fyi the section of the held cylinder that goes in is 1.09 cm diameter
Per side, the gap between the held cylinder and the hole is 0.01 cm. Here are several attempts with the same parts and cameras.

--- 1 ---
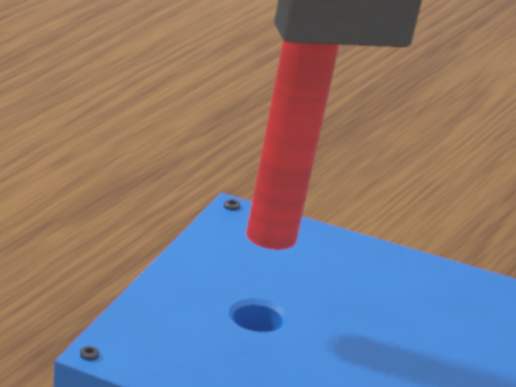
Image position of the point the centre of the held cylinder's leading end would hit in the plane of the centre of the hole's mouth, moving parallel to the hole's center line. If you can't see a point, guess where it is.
(259, 319)

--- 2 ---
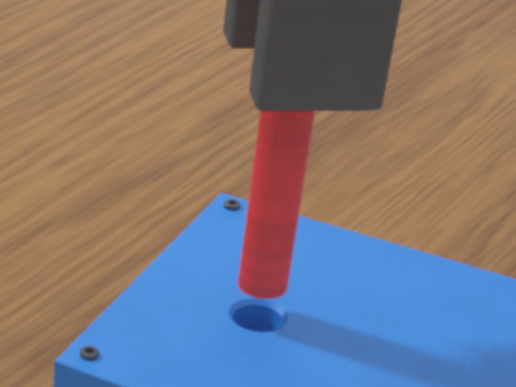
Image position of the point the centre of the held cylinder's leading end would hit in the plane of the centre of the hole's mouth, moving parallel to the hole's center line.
(258, 314)

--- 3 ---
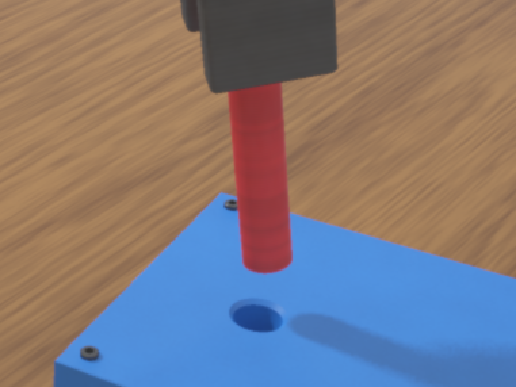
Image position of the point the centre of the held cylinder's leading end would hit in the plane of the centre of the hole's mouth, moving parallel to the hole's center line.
(260, 309)

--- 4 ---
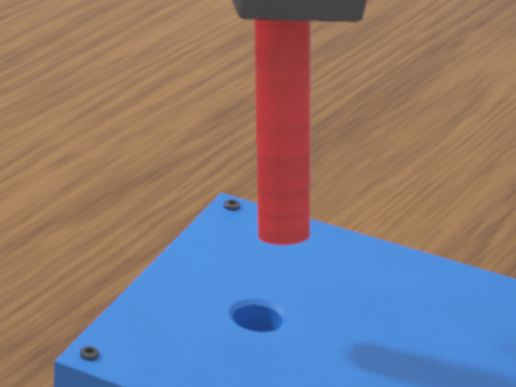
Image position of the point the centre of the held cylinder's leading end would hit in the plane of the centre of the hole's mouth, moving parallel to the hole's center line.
(270, 326)

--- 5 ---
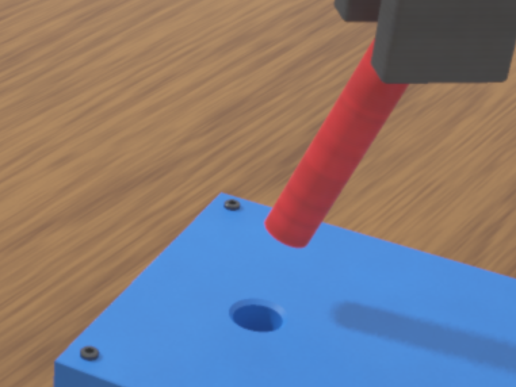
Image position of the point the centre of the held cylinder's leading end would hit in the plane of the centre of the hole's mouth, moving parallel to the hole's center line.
(277, 293)

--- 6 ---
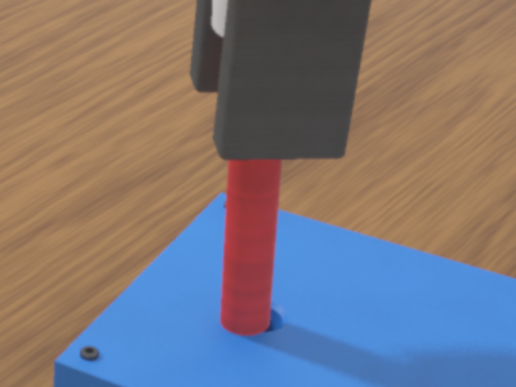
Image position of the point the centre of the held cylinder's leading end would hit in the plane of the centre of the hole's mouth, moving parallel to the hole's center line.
(244, 322)
